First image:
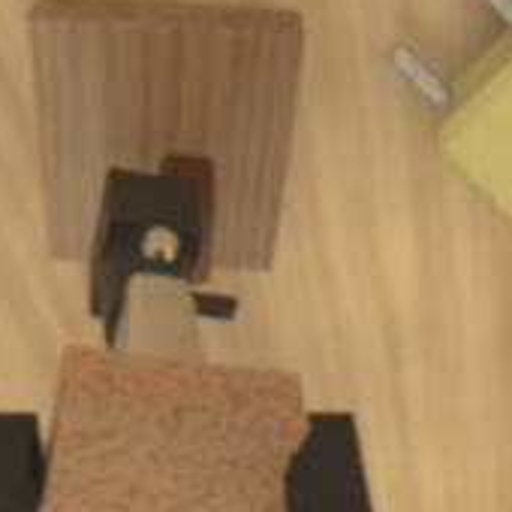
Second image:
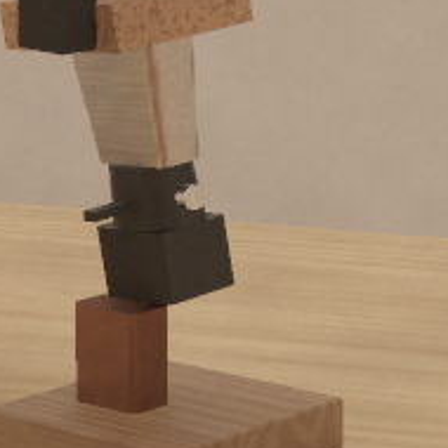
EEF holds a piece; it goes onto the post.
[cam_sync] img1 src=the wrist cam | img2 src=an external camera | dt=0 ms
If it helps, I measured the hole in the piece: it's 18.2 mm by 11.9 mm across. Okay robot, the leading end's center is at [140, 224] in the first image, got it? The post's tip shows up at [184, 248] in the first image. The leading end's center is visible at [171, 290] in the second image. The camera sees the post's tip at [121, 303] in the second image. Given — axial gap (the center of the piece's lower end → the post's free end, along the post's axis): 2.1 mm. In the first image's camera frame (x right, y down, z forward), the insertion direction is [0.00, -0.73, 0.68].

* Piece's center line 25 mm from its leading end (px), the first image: [146, 315]
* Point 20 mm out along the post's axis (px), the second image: [120, 209]
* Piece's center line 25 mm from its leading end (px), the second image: [152, 174]
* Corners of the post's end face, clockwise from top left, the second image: [70, 302], [109, 292], [171, 304], [133, 315]
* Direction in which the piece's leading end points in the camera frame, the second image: [0.13, 0.97, 0.19]
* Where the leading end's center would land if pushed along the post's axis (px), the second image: [171, 300]
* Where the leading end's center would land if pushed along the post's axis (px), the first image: [141, 218]
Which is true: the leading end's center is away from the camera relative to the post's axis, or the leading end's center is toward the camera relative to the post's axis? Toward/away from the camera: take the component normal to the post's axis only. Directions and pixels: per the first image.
Toward
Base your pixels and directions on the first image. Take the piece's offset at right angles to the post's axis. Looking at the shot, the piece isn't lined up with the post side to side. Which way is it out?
Left
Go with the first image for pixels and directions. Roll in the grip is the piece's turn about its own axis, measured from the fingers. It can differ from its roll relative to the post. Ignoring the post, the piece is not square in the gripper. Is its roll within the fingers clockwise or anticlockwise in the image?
Clockwise
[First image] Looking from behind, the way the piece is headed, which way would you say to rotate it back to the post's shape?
Counterclockwise.
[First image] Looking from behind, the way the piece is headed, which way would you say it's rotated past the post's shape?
Clockwise.
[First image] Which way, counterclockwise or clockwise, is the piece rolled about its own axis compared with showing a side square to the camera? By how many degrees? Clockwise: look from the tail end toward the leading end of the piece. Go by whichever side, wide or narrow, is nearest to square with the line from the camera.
Clockwise, 15°
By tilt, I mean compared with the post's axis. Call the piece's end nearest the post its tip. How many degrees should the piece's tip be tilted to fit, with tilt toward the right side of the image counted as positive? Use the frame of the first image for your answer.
6°
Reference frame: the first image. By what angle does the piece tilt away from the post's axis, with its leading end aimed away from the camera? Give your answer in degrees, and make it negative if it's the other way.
-7
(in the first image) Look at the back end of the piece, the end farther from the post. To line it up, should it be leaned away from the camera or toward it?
Toward it
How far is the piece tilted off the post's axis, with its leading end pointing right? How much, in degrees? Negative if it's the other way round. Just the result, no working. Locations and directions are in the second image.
9
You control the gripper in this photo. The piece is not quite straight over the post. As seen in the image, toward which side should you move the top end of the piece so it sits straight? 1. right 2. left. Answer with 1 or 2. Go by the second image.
1
